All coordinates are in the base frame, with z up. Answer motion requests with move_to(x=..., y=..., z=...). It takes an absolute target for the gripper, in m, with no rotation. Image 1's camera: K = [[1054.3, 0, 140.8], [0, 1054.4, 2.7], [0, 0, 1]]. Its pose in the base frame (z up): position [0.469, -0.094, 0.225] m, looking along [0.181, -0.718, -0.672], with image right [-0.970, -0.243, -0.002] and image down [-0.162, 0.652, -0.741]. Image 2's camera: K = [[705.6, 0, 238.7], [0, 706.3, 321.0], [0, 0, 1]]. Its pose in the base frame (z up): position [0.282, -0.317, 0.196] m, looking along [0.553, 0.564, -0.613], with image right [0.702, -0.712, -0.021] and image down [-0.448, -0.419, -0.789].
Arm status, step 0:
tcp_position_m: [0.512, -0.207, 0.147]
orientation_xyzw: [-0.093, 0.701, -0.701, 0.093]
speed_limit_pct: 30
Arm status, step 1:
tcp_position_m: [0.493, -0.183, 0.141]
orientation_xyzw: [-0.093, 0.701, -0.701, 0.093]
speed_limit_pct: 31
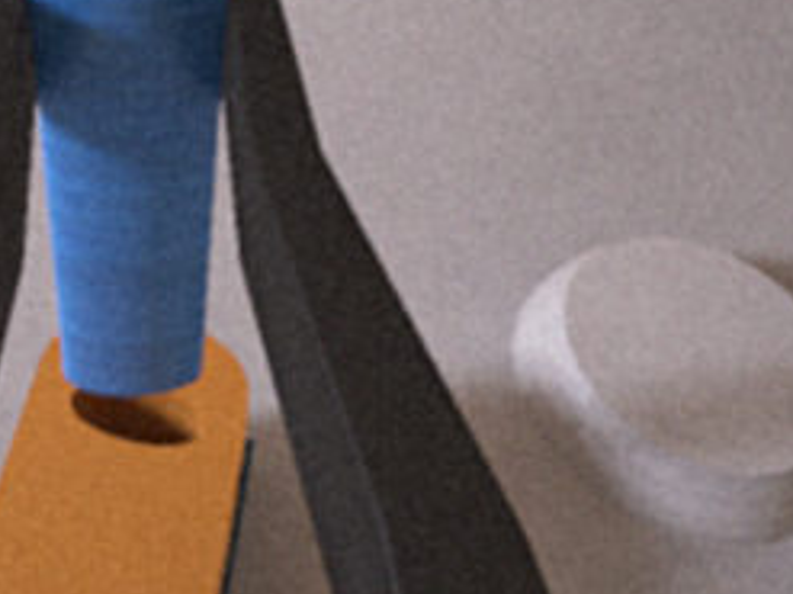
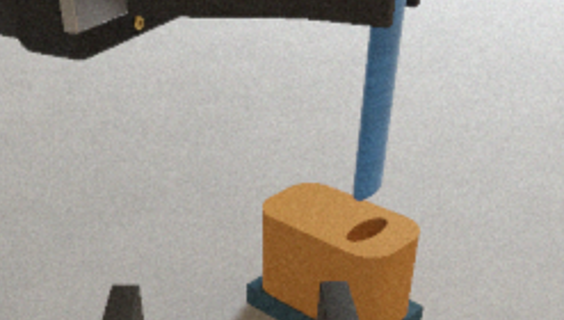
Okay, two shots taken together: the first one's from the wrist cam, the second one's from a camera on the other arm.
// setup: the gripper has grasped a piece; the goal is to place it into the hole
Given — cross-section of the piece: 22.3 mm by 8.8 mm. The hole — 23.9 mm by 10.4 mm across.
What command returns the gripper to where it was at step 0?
move_to(x=0.512, y=-0.207, z=0.147)
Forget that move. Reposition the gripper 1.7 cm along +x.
move_to(x=0.510, y=-0.183, z=0.141)
